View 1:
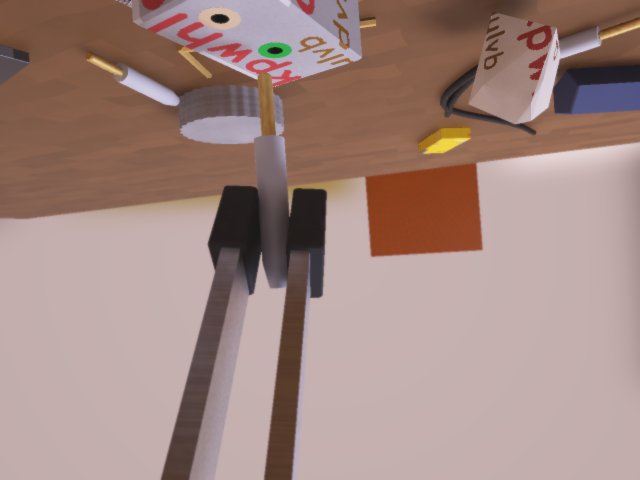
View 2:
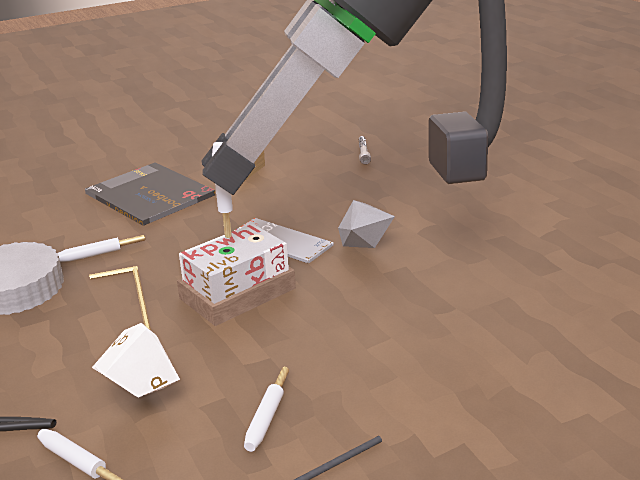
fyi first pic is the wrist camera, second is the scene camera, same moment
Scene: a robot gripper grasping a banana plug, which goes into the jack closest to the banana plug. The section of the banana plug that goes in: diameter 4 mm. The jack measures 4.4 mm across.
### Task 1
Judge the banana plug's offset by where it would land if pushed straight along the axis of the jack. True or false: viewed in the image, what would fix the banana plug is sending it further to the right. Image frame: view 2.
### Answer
False

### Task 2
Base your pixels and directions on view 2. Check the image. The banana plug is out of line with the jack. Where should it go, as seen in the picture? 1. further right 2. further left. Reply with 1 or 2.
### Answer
2

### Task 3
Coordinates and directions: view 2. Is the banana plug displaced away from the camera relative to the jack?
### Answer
Yes
